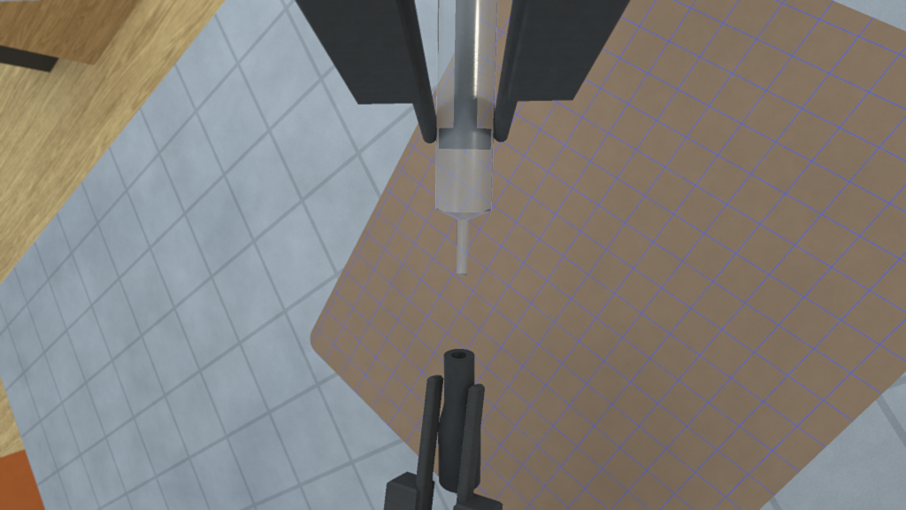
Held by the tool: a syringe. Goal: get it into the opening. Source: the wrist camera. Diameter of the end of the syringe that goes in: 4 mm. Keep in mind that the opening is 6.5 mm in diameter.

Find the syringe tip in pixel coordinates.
(462, 274)

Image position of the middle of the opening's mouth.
(459, 355)

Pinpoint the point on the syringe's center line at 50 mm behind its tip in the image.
(465, 113)

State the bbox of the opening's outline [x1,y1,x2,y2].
[451, 351, 467, 358]

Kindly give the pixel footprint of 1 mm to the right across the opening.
2.5

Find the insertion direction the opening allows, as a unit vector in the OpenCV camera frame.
[0.01, 0.97, 0.24]

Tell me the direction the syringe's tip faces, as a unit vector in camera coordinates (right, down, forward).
[-0.02, 0.98, 0.19]

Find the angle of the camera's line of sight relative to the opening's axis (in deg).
65.3 degrees

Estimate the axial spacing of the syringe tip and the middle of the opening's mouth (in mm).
43 mm

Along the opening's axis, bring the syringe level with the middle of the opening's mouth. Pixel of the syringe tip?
(462, 396)

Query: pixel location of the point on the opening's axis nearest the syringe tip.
(458, 250)

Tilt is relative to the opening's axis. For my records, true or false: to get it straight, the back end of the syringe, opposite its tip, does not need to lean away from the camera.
True

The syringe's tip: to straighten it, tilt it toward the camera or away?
Away, by 2.8°.

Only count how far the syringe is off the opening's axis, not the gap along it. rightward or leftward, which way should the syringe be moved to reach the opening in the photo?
leftward

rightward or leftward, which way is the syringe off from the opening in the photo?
rightward

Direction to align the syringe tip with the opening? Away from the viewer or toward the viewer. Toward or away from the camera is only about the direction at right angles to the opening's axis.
away
